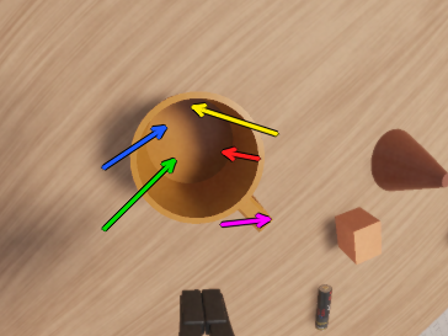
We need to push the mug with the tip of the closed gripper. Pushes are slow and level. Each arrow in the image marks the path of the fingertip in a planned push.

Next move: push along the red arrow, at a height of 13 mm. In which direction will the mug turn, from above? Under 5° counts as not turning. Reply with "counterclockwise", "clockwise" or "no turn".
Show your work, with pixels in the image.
The push goes from (258, 158) to (224, 152).
In the image, it goes mostly left.
The center of mass is at (199, 153). Projected to the push's height, it's at (196, 148).
The push's line passes through the center of mass.
Pushing left, through the center of mass, slides it with almost no turn.
Answer: no turn
